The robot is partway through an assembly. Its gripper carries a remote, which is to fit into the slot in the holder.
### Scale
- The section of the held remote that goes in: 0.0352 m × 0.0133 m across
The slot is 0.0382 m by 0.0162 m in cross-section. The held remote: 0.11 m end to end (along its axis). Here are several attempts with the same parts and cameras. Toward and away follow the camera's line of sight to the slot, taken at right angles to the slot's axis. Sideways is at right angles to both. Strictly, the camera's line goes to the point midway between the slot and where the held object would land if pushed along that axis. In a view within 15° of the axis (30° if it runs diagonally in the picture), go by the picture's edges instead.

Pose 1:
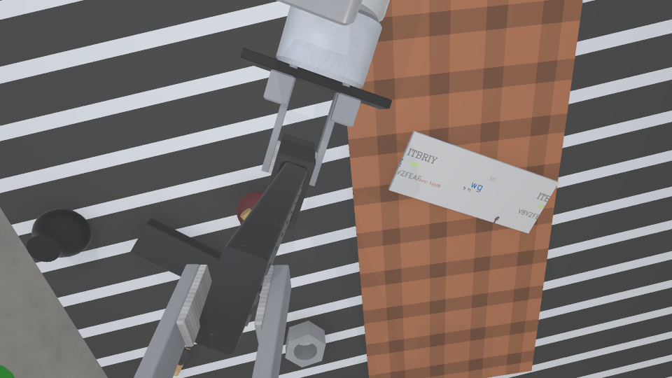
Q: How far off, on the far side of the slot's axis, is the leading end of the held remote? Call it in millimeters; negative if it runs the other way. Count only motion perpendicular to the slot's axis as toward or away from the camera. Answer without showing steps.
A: -2.4

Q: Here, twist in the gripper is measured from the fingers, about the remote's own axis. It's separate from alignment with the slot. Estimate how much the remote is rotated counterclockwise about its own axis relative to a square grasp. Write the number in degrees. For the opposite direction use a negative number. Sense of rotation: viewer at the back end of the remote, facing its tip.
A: -22

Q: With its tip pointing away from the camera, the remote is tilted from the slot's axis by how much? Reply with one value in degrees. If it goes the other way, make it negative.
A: 4
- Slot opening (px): x=286, y=192
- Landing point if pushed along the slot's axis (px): x=287, y=189

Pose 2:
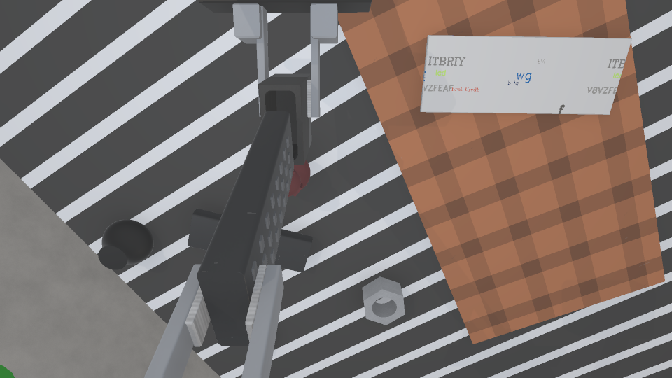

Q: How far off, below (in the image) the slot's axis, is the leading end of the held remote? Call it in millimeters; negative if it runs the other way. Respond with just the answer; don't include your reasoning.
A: 7.5

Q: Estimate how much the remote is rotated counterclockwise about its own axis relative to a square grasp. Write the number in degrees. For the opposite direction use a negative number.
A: 0

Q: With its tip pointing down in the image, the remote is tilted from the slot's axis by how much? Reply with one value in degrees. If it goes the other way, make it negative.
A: -12
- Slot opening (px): x=281, y=126
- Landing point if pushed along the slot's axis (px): x=281, y=140

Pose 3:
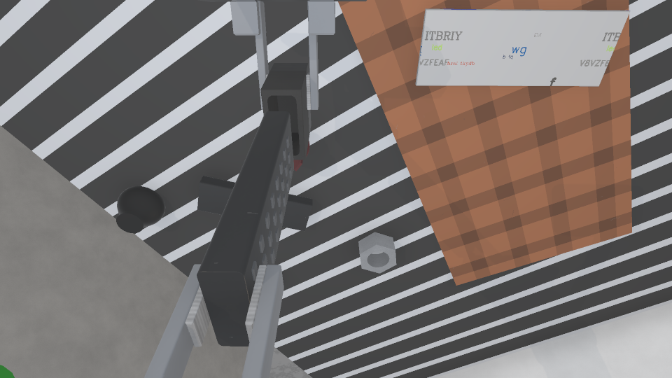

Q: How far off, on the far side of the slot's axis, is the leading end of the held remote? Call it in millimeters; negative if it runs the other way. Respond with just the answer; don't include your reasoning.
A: 0.0

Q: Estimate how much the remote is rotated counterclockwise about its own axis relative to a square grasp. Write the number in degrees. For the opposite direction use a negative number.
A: 0

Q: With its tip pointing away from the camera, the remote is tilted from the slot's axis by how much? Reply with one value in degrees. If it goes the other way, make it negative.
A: 0
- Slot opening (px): x=284, y=127
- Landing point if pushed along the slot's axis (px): x=284, y=127

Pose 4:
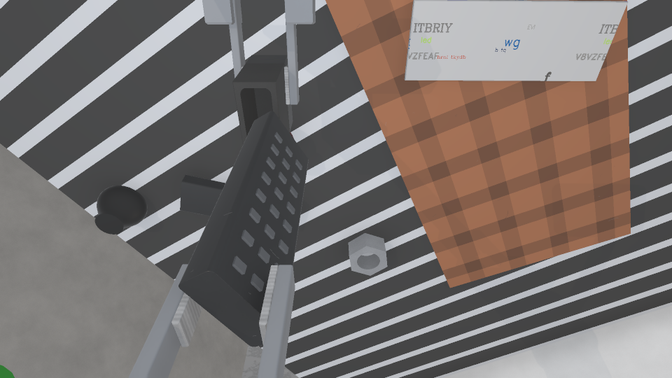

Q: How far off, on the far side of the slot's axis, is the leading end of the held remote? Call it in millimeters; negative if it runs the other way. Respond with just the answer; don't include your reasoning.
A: 2.4

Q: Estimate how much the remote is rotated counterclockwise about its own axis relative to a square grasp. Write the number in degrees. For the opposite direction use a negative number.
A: 30

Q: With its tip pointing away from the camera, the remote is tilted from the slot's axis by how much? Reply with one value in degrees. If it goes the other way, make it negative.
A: 0
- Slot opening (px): x=259, y=122
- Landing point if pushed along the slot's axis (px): x=283, y=135
